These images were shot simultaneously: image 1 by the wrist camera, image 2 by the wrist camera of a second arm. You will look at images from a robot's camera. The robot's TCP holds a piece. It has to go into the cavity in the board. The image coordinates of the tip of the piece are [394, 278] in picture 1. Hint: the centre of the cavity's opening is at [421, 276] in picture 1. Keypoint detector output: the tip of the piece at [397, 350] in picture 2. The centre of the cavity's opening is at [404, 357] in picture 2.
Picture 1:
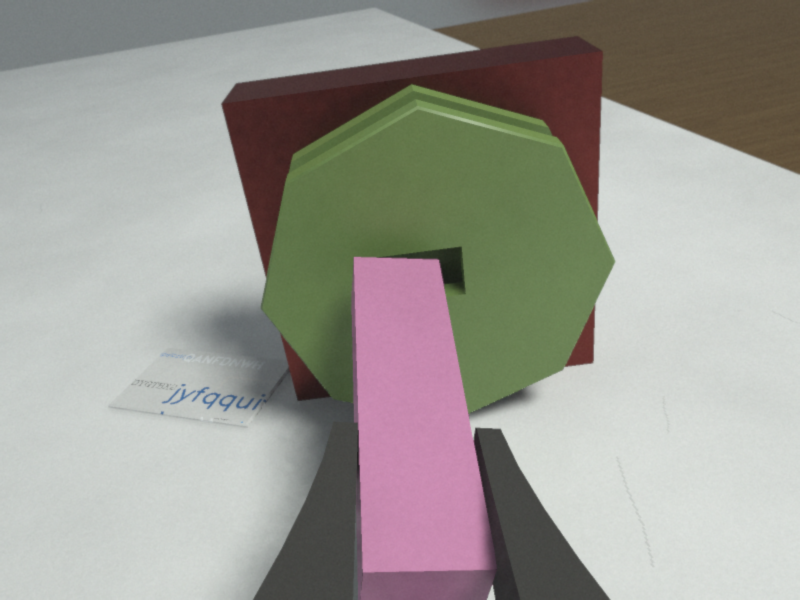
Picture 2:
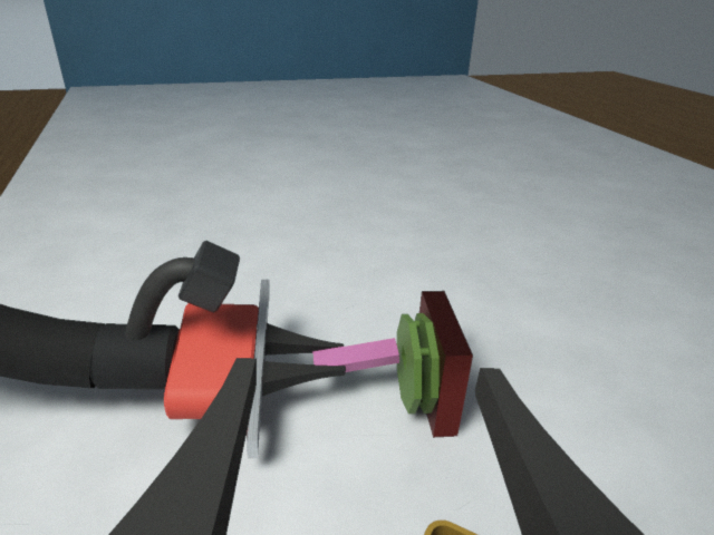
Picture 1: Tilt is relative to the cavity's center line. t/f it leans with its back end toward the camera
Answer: false
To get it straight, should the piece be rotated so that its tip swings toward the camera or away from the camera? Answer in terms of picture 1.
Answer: Away from the camera
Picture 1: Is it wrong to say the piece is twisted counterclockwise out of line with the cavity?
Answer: Yes
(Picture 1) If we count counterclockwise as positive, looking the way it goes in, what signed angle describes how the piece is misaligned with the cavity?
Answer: -12°
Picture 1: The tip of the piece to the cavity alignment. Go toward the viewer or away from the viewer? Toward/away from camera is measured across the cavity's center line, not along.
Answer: away
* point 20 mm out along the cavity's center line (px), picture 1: [431, 337]
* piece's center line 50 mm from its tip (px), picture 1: [421, 544]
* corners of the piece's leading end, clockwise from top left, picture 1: [353, 256], [438, 259], [432, 299], [351, 297]
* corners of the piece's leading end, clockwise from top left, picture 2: [395, 337], [399, 354], [399, 362], [395, 345]
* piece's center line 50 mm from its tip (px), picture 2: [323, 363]
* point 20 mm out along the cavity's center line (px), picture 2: [374, 358]
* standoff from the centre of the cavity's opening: 3.9 mm
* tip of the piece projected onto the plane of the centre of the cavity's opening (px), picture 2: [403, 350]
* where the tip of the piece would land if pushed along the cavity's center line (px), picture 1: [393, 268]
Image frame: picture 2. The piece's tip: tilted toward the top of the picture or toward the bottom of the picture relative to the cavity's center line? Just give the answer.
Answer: up
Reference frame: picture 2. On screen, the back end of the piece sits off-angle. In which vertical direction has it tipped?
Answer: Down
